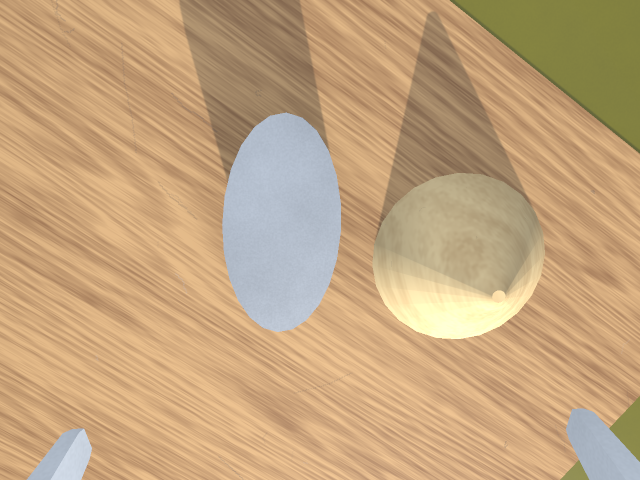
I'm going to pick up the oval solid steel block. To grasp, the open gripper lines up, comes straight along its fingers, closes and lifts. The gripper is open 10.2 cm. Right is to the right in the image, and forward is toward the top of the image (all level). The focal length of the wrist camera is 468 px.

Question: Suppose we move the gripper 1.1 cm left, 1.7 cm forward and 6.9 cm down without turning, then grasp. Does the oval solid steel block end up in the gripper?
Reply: No

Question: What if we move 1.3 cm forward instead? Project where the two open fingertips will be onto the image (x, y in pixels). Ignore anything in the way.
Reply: (81, 384) and (576, 364)
